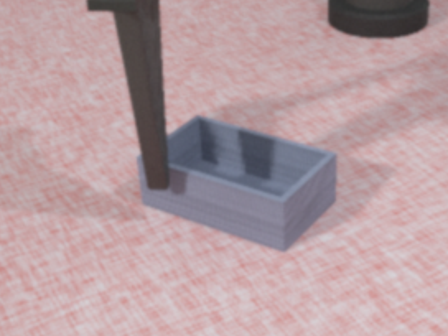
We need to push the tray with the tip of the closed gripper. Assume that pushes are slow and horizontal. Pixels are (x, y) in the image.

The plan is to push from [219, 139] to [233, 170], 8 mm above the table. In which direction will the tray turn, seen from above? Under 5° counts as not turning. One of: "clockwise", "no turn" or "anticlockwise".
anticlockwise
